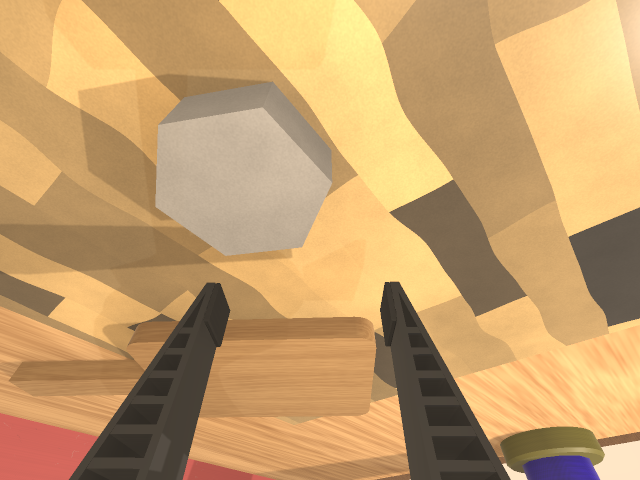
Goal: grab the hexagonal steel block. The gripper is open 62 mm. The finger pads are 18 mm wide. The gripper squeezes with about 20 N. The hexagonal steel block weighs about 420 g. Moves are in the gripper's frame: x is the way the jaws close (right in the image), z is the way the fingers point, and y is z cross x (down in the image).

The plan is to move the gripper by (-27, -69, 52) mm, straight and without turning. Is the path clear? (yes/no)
no

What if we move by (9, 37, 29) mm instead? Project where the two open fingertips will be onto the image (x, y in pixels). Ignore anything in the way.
(269, 295) and (384, 294)

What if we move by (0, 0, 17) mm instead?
(234, 266) and (376, 264)
